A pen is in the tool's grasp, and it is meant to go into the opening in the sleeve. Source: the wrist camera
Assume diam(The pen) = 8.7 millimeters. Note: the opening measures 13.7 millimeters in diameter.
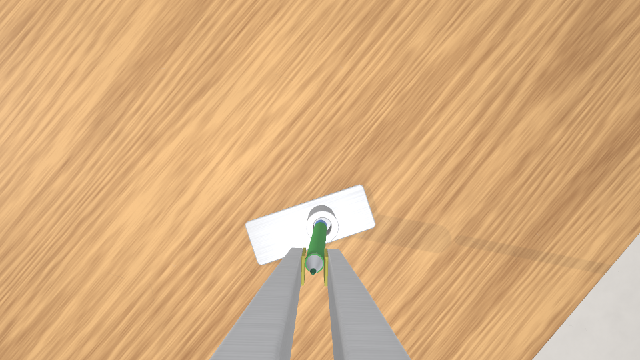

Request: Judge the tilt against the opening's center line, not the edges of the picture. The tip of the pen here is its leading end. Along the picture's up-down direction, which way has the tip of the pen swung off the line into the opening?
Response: Upward

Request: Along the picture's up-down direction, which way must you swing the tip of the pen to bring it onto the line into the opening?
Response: Downward

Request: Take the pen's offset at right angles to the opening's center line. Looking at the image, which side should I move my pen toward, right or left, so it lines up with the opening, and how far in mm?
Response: Right, 1 mm

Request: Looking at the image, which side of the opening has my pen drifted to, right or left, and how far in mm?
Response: Left, 1 mm

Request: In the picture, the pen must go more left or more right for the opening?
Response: More right

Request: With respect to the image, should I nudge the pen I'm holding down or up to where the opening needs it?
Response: down

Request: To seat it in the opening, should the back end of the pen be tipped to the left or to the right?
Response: right
